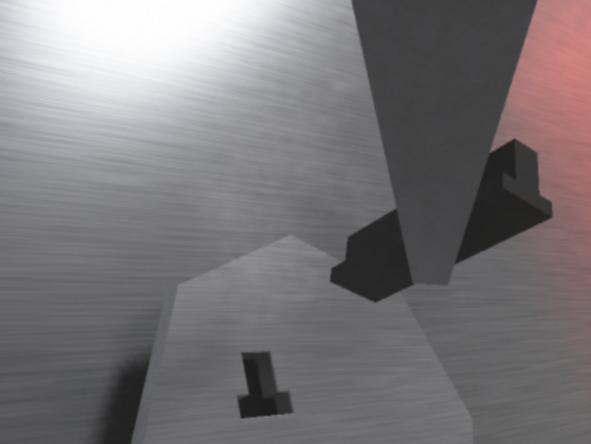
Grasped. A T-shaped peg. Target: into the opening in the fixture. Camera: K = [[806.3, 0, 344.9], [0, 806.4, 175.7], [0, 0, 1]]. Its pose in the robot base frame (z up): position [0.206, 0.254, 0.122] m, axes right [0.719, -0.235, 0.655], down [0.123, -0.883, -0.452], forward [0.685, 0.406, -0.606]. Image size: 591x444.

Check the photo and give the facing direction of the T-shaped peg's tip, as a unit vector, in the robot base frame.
[0.07, 0.05, -1.00]

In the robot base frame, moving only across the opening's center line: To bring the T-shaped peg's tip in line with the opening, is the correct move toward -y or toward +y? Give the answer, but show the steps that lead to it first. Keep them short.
Move toward the bottom of the picture ≈ 9.8 mm, along [0.35, -0.94, 0.00]
Move away from the viewer ≈ -11.8 mm, along [0.94, 0.35, 0.00]
y: 9.8 × -0.94 + -11.8 × 0.35 = -13.3 mm
So: -y

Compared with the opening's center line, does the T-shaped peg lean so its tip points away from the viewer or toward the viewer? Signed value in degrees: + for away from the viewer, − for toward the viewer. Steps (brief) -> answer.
Tip at (355, 266)
30 mm back along its center line: (483, 197)
If it were straight, that would be at (489, 189)
The difference has a component of 8.9 px toward the viewer
At about 3.4 px/mm, that's 8.9 / 3.4 = 2.6 mm
Its back end leans asin(2.6 / 30) = 5° that way, so its tip points away from the viewer
So: +5

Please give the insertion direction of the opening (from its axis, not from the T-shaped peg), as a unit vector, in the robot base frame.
[0.00, 0.00, -1.00]

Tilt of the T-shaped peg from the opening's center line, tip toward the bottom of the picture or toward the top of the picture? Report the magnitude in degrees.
1 degree up

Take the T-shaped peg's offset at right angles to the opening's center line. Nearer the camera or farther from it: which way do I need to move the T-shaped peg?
Nearer the camera.

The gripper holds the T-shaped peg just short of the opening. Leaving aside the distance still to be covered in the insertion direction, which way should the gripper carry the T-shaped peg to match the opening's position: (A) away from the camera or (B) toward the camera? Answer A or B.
B

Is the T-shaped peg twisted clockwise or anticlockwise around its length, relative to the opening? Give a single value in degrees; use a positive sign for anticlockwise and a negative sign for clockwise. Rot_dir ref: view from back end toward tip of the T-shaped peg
-22

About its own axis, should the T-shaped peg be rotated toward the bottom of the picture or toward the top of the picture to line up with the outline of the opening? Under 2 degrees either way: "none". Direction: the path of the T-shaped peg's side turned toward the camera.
Down
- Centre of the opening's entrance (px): (261, 383)
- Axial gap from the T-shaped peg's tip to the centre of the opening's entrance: 21.2 mm
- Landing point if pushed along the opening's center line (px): (280, 310)
